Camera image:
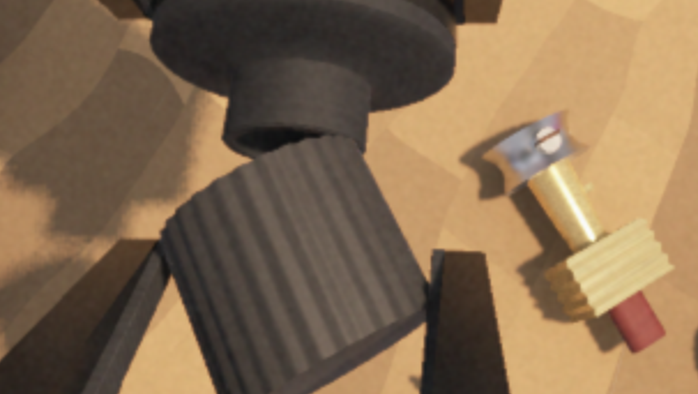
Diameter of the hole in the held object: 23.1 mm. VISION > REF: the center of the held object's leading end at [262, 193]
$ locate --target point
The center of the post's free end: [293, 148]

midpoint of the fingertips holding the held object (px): [302, 255]
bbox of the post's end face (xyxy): [224, 126, 362, 167]
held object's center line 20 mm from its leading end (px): [327, 340]
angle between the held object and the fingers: 47°
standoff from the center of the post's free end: 11 mm
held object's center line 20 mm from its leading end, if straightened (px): [239, 361]
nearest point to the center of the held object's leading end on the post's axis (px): [285, 219]
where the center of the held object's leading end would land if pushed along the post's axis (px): [273, 115]

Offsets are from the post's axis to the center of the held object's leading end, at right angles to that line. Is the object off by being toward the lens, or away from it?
Toward the lens, 15 mm.

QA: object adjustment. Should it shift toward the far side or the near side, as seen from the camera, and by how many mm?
Far side, 15 mm

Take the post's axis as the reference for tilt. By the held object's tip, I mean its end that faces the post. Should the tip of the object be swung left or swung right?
It should be swung right.

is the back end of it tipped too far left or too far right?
right

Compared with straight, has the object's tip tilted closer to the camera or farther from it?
Farther from the camera.
